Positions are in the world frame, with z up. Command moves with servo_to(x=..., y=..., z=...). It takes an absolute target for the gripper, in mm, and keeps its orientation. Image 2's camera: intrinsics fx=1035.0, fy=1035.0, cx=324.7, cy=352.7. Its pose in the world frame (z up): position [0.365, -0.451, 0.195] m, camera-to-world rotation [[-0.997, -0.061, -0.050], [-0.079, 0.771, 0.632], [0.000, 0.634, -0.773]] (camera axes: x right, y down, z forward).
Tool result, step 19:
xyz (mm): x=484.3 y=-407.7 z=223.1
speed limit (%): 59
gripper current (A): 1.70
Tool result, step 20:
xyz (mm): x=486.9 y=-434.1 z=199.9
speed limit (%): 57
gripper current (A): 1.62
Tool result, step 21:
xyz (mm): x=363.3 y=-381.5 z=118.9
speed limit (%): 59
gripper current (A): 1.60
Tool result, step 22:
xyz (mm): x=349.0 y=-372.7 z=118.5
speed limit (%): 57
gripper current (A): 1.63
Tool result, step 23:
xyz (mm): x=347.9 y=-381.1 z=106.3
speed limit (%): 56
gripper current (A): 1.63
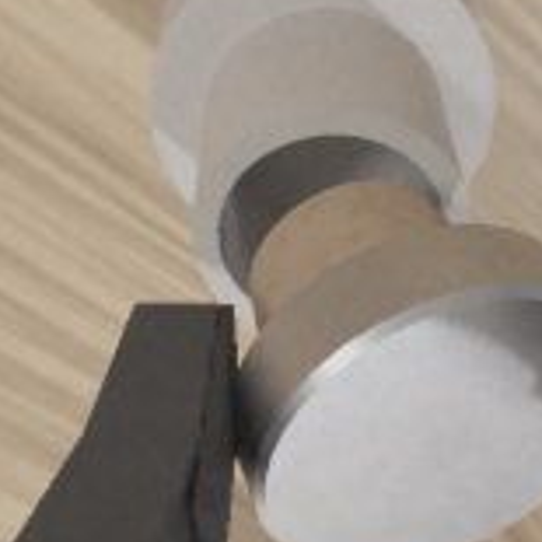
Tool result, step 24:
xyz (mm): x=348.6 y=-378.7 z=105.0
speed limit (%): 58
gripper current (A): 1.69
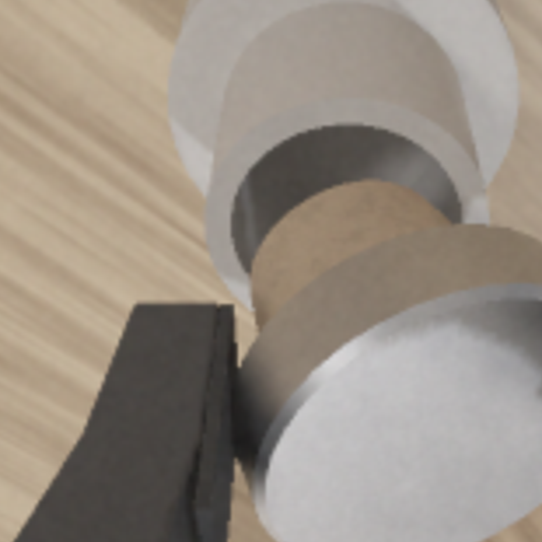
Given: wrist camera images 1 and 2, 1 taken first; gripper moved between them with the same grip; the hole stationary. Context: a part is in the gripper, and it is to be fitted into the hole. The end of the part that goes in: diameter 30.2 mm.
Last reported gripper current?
1.69 A
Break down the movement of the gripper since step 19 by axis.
x=-135.7 y=29.0 z=-118.1
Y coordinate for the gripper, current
-378.7 mm
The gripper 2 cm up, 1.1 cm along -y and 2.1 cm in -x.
servo_to(x=327.6, y=-389.7, z=125.0)
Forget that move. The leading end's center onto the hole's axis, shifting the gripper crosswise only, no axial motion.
servo_to(x=348.7, y=-378.7, z=105.0)
